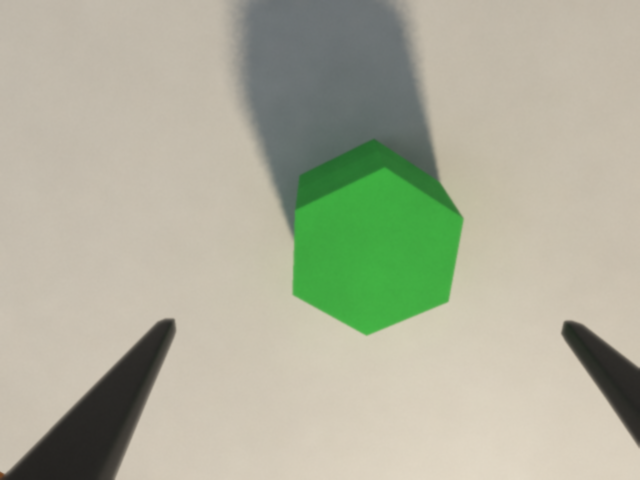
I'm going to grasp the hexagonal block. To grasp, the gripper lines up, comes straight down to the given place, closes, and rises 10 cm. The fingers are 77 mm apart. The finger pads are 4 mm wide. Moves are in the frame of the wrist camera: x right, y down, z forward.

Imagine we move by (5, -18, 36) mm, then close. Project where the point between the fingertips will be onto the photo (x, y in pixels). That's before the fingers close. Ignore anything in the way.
(374, 238)

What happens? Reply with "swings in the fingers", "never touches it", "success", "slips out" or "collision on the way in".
success
